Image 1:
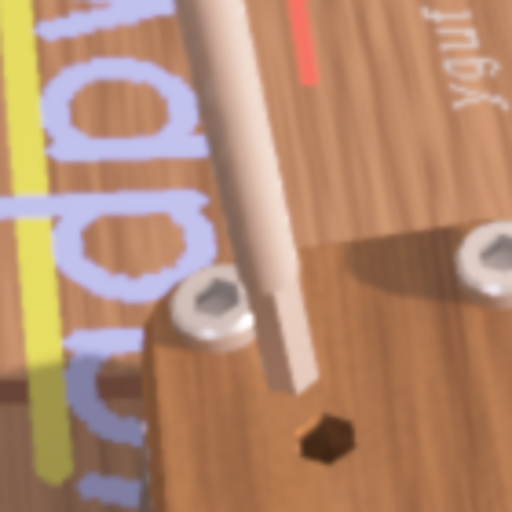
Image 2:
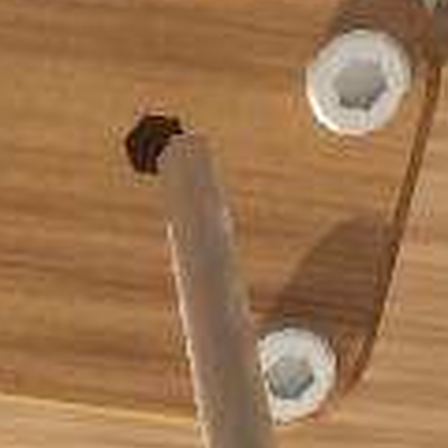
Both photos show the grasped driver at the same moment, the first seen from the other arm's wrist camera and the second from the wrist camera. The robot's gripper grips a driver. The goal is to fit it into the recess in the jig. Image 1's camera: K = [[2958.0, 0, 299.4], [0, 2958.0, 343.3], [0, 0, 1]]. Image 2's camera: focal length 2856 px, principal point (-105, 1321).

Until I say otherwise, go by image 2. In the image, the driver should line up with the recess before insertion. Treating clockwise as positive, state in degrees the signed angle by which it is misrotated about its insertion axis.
-8°
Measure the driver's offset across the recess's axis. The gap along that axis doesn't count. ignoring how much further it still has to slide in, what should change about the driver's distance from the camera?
make it farther
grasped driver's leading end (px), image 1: (290, 374)
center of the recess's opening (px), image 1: (326, 439)
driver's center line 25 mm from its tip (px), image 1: (228, 95)
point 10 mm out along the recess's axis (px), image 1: (305, 339)
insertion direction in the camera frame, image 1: [0.13, 0.61, 0.78]
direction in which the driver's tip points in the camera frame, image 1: [0.13, 0.61, 0.78]
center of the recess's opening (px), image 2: (156, 145)
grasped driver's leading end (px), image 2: (186, 159)
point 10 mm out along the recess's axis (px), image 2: (167, 211)
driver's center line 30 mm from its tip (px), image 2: (229, 385)
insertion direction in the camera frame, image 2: [0.00, -0.69, 0.73]
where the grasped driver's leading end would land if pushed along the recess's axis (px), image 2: (180, 125)
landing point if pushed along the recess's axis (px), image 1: (302, 426)
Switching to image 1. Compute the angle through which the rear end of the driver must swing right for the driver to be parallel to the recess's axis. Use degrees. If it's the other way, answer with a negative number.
0
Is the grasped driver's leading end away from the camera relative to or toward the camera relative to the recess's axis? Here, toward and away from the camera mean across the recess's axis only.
away
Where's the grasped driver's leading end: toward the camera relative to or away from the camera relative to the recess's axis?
away
